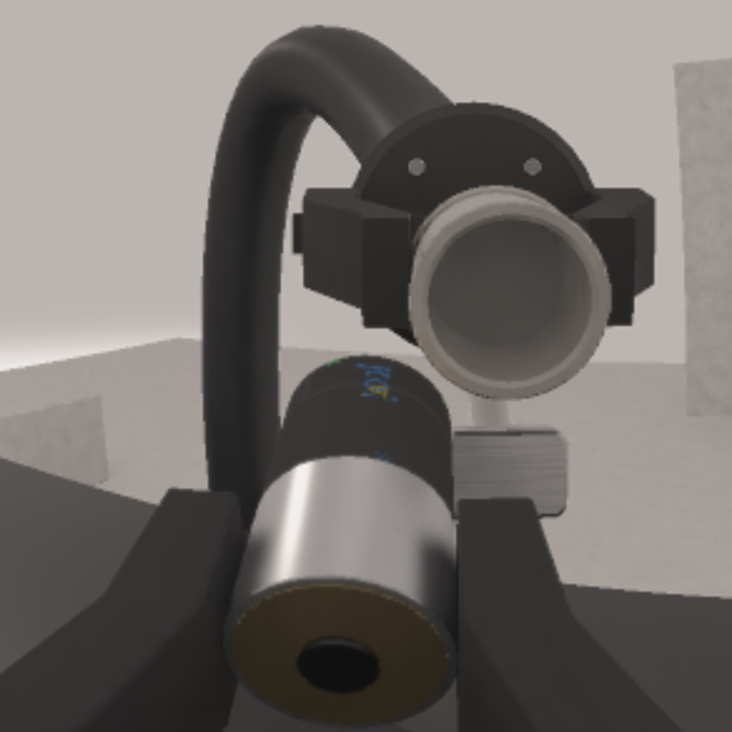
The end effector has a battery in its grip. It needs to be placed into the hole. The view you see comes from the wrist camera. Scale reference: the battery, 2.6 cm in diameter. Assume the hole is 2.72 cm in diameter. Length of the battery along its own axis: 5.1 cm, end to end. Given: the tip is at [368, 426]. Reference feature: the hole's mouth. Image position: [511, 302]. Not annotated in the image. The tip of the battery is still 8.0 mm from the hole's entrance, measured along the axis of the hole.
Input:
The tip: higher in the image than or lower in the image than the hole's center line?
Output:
lower
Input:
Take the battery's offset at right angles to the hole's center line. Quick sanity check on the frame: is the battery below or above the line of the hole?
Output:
Below
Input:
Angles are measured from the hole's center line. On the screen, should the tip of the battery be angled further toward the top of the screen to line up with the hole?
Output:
No
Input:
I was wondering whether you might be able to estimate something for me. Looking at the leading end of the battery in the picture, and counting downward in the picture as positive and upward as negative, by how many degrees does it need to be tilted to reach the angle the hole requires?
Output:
+15°
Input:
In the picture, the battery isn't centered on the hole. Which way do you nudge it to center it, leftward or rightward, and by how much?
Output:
Rightward, 22.9 mm
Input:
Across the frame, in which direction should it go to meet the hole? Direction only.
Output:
right
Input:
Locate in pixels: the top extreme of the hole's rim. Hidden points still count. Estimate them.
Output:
[511, 219]
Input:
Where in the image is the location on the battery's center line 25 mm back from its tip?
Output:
[355, 524]
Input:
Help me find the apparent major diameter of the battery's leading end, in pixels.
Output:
165 px
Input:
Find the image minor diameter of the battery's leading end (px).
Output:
136 px
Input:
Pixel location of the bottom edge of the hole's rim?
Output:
[510, 383]
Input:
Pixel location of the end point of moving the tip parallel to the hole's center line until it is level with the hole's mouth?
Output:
[371, 412]
